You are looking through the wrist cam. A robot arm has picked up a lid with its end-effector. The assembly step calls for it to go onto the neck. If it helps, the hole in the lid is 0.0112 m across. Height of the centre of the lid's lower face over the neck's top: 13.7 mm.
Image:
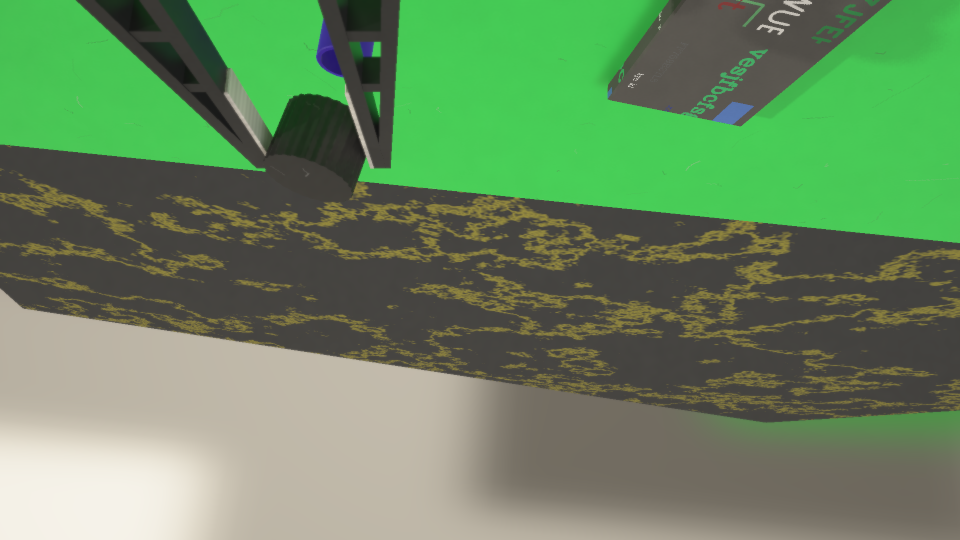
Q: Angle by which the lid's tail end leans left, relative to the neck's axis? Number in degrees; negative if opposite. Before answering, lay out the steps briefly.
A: Leading end at x=330, y=121
10 mm back along its center line: x=312, y=167
If it were straight, that would be at x=322, y=169
The difference has a component of 9.5 px left
At about 5.67 px/mm, that's 9.5 / 5.67 = 1.7 mm
Its tail end leans asin(1.7 / 10) = 10° that way, so its leading end points right
So: 10
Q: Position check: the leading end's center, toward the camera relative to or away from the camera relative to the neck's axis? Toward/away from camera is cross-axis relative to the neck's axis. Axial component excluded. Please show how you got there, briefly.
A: Leading end at x=330, y=121, neck at x=343, y=63
Gap along the axis ≈ 13.7 mm
Pushed straight on, it lands at x=341, y=59
Its miss has a component of 3.5 px toward the camera
Scale that way ≈ 2.91 px/mm
Offset = 3.5 / 2.91 = 1.2 mm
So: toward
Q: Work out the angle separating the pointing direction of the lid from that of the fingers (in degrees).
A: 86
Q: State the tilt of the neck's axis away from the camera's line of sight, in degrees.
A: 57
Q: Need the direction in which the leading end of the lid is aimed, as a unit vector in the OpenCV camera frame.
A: [0.25, -0.91, 0.34]
